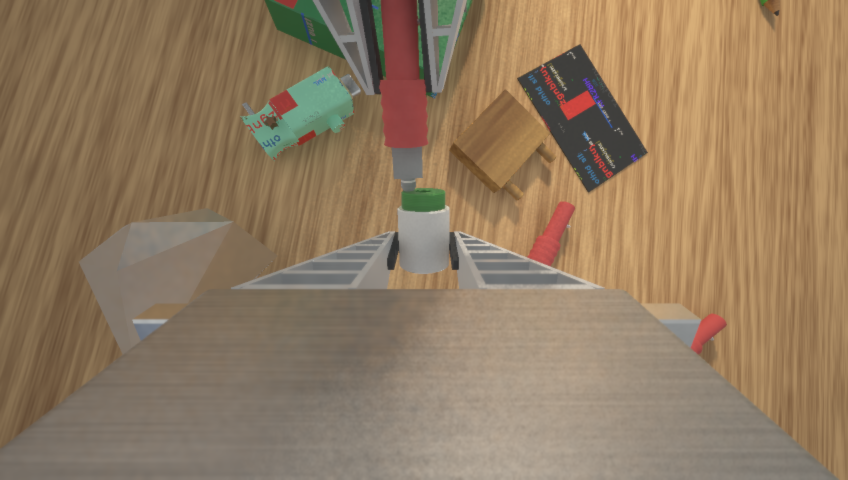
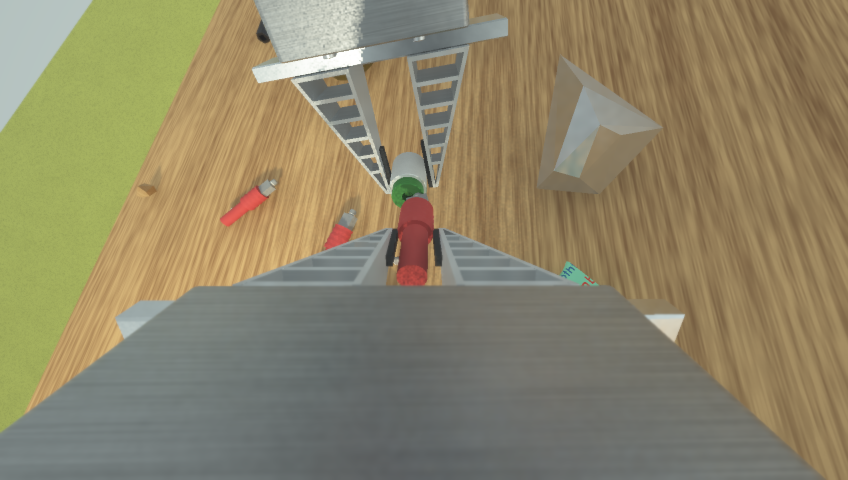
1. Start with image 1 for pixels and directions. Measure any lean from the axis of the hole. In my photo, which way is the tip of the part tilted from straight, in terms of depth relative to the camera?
Away from the camera
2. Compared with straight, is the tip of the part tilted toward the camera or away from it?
The tip is tilted 10° away from the camera.
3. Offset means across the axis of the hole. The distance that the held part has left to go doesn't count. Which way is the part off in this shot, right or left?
It's off to the left.
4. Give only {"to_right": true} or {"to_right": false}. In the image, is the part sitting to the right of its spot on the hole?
{"to_right": false}
